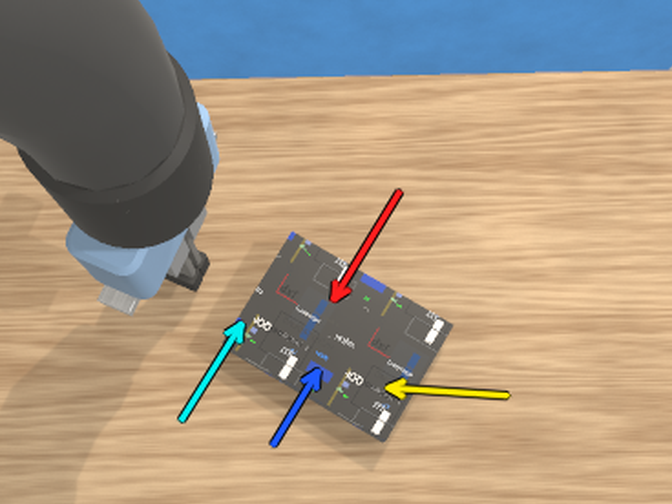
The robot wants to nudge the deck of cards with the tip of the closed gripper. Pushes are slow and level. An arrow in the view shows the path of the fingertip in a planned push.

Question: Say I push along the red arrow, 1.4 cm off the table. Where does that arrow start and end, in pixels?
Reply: From [399, 192] to [334, 299]

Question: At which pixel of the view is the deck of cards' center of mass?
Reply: [337, 337]

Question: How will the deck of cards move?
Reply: It slides, and turns counterclockwise by about 10° (seen from above).
